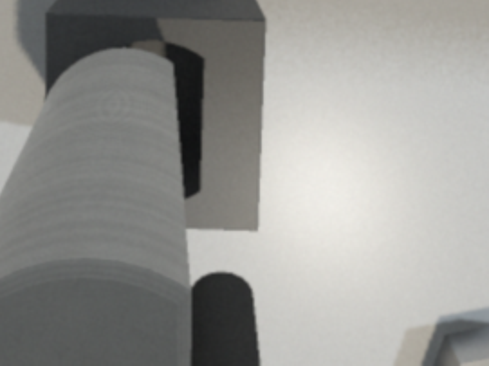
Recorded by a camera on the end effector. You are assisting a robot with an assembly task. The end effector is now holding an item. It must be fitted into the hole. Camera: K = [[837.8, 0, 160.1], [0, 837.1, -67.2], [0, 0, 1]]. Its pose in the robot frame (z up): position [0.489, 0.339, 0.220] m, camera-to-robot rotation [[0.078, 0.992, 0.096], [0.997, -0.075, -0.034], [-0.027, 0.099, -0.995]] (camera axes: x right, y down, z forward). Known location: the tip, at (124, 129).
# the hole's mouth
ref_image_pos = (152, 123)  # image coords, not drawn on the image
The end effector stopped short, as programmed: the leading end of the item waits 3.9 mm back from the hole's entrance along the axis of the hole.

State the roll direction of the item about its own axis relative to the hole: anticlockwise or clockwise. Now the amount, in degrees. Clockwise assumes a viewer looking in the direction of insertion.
anticlockwise, 1°
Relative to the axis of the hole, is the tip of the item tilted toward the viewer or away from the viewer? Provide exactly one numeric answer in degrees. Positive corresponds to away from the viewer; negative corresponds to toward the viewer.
2
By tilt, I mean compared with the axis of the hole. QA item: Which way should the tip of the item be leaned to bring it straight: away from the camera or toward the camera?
The tip should be leaned 2° toward the camera.
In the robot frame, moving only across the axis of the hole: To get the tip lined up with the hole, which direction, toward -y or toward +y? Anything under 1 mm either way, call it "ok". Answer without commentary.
+y
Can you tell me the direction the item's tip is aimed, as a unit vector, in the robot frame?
[0.02, -0.03, -1.00]
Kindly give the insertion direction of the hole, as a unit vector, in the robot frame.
[0.00, 0.00, -1.00]
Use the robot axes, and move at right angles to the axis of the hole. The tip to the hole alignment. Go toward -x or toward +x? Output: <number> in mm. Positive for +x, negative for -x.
1
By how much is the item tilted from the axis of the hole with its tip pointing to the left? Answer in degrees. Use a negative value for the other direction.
2
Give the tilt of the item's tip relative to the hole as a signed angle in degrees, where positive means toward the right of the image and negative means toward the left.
-2°
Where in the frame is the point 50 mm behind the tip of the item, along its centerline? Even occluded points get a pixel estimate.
(110, 240)
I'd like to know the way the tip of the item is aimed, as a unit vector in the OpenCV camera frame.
[0.00, -0.07, 1.00]
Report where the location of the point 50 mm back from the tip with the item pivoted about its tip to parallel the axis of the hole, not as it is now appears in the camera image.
(99, 248)
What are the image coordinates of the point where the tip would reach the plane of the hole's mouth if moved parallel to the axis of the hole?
(125, 122)
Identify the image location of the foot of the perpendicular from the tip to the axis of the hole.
(152, 130)
